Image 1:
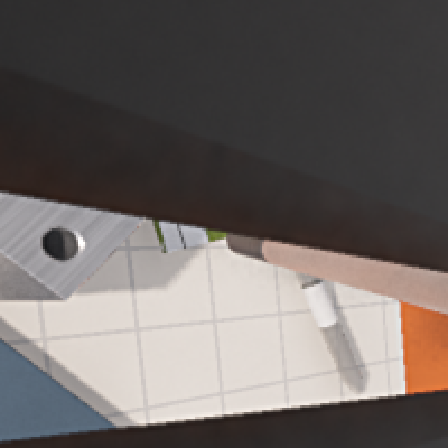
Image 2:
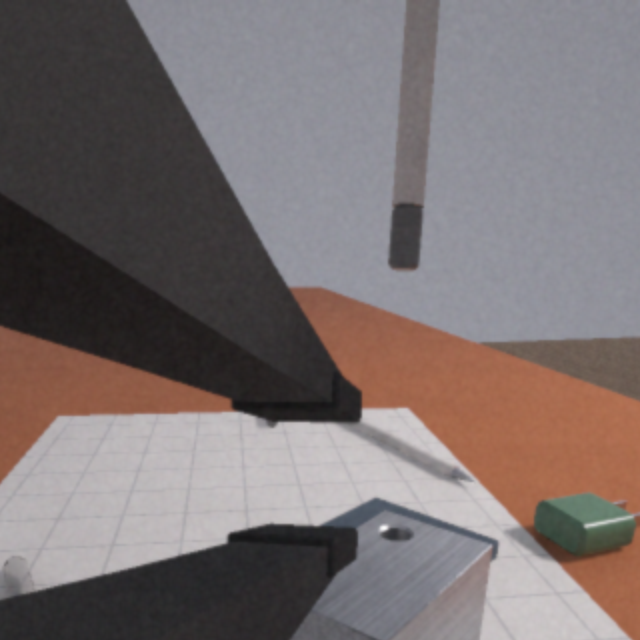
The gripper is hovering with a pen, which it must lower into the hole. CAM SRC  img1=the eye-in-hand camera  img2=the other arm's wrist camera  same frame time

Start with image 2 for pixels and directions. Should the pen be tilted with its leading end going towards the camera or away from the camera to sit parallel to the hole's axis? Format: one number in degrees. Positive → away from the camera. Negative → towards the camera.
11

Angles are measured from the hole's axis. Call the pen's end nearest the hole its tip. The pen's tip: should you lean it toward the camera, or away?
away

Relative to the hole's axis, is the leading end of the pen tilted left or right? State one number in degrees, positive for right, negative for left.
0

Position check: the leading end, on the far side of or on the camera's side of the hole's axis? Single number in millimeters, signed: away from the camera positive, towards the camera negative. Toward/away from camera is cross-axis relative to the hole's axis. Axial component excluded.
0.1

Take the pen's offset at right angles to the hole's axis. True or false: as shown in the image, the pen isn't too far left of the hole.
False

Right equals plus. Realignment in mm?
2.8 mm

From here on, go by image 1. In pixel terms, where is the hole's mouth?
(62, 244)

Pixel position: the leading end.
(240, 238)

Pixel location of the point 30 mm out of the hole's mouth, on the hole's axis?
(123, 240)

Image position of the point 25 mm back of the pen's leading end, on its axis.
(307, 255)

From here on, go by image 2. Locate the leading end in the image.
(403, 269)

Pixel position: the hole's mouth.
(396, 532)

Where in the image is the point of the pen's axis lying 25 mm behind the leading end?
(411, 161)

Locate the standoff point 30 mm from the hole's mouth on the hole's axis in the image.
(402, 435)

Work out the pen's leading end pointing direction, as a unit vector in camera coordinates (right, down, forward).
[-0.05, 0.98, 0.19]

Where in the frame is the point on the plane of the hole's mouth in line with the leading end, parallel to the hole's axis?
(386, 531)

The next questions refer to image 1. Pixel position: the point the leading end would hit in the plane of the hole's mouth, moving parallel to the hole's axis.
(73, 247)

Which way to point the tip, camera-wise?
Toward the camera.

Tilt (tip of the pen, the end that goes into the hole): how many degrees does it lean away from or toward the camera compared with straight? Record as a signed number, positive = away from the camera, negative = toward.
4°
